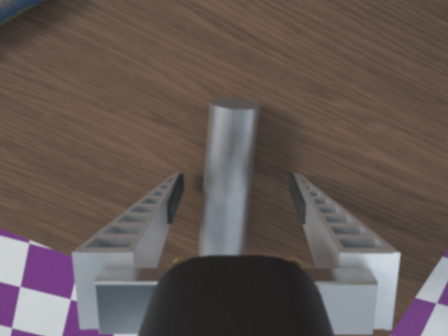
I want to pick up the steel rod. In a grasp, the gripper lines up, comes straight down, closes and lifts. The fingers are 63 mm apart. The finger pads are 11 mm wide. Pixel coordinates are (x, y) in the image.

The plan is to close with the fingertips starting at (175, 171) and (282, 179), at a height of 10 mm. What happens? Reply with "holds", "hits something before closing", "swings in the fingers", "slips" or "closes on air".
holds
